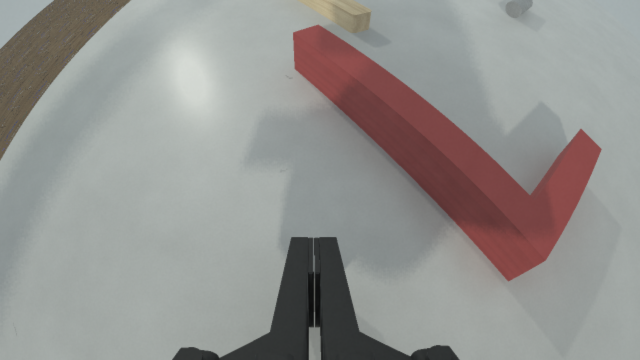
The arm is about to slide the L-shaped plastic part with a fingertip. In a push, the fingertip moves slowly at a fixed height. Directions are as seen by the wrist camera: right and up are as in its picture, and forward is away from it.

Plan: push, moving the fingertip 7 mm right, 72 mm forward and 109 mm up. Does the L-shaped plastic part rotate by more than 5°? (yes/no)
yes
